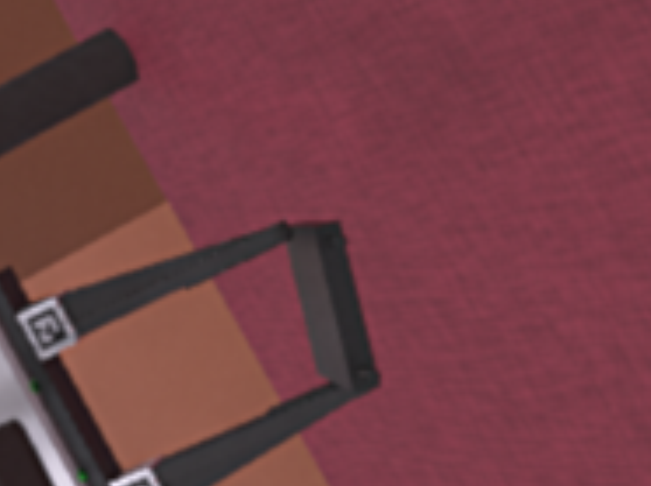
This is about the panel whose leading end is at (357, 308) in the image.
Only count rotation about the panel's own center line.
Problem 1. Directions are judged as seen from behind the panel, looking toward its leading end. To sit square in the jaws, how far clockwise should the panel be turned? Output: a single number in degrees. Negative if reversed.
17
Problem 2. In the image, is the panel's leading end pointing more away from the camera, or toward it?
toward
